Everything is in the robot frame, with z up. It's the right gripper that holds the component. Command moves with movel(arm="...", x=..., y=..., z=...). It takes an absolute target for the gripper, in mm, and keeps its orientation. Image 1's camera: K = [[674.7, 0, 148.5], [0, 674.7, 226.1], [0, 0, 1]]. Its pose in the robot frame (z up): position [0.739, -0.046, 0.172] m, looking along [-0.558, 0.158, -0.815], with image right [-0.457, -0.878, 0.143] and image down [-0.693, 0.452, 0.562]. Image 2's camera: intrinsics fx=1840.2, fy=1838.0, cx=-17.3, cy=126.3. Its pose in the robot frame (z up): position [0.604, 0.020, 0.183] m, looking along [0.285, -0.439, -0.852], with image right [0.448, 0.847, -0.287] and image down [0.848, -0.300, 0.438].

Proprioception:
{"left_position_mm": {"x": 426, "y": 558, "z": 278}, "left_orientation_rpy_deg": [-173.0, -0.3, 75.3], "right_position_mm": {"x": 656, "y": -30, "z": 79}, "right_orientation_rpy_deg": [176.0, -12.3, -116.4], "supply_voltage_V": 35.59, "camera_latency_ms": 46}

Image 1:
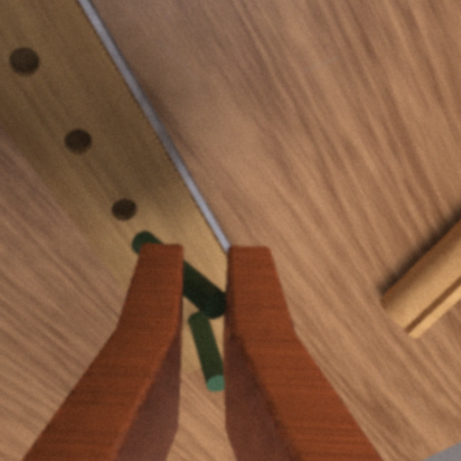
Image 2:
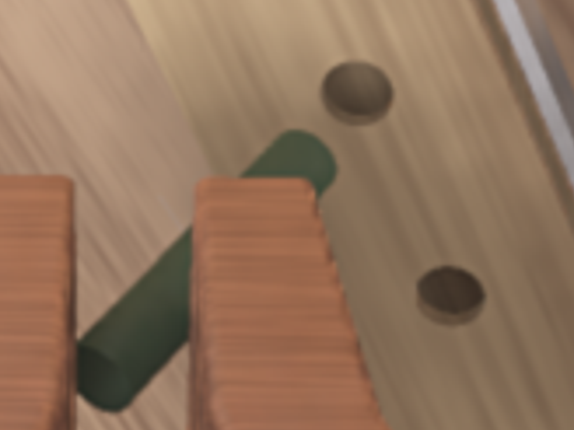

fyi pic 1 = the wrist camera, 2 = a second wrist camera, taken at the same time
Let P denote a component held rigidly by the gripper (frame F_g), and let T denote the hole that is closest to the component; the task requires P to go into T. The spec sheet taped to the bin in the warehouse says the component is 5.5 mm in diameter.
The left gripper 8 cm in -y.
movel(arm="left", x=426, y=478, z=278)
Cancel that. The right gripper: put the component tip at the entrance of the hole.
movel(arm="right", x=657, y=-28, z=66)
